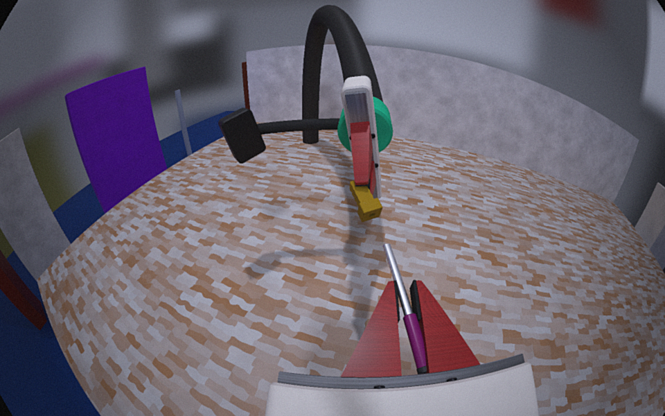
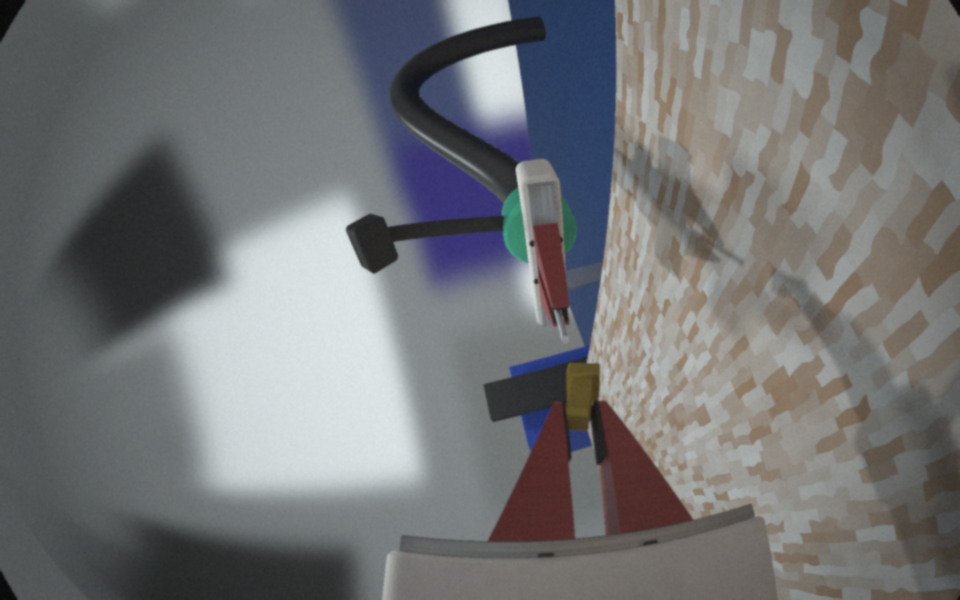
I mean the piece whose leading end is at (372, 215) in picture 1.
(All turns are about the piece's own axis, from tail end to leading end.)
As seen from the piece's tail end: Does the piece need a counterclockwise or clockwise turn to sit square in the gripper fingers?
clockwise
